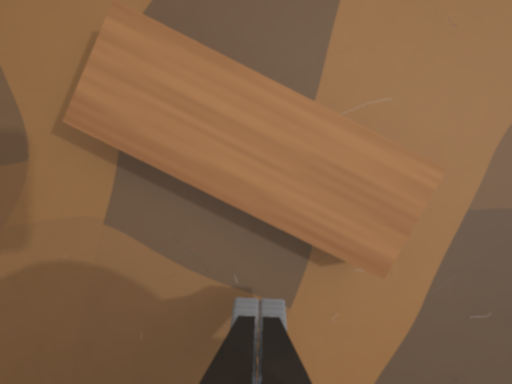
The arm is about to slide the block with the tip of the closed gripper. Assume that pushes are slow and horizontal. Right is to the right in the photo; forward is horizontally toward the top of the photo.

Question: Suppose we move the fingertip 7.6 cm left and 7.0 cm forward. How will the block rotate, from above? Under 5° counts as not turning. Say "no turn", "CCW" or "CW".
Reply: no turn

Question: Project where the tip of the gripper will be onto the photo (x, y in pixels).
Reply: (2, 78)

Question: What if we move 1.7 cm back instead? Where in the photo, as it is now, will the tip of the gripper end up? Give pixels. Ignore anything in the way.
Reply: (258, 357)

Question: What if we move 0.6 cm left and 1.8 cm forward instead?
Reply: (239, 250)

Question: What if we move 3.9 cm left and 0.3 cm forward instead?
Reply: (136, 296)
